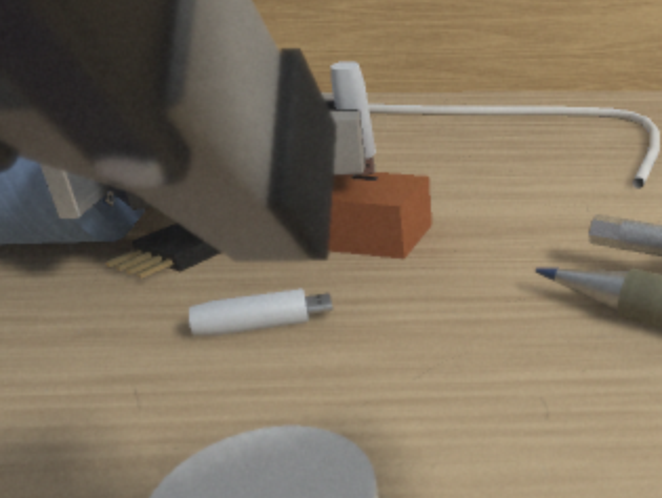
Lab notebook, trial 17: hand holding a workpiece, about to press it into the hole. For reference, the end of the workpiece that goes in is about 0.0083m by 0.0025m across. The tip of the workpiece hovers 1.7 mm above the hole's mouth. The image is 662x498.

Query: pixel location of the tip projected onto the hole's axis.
(364, 173)
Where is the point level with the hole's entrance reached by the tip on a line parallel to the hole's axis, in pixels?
(364, 177)
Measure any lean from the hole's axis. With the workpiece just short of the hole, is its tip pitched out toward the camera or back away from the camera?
Back away from the camera
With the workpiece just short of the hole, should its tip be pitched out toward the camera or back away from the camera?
Out toward the camera
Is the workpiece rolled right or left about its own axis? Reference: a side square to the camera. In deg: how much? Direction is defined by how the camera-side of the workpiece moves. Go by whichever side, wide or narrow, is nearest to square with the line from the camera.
Hard to tell from this view: probably between 33 deg left and 8 deg right. I'd look again from closer, or from another side.
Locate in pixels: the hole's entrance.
(364, 177)
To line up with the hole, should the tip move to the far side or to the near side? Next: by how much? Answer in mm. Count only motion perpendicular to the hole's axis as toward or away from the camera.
0 mm
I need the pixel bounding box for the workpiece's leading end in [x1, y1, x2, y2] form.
[352, 171, 375, 175]
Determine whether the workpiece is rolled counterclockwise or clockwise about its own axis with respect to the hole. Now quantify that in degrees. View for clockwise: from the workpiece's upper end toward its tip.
Can't tell exactly from this view: probably between 12 deg clockwise and 29 deg counterclockwise. I'd look again from closer, or from another side.
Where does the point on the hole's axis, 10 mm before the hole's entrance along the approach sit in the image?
(361, 149)
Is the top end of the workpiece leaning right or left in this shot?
Left.
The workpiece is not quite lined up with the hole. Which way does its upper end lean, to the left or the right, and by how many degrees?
To the left, 3°
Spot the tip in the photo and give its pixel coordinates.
(364, 173)
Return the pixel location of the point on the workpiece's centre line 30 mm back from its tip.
(348, 87)
